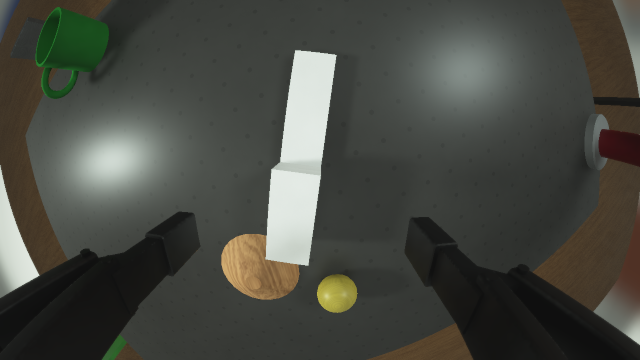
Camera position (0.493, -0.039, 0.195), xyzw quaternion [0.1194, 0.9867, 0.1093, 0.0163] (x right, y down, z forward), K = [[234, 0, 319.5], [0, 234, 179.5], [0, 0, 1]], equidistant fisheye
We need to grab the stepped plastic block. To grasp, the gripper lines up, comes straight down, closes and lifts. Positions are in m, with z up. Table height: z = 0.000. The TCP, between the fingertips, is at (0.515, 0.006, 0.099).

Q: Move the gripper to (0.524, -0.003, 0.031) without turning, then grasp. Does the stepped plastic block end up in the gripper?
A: Yes

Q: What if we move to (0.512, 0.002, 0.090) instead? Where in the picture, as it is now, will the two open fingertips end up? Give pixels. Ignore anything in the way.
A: (207, 215) and (406, 219)

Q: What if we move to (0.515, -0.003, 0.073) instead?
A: (212, 199) and (389, 202)
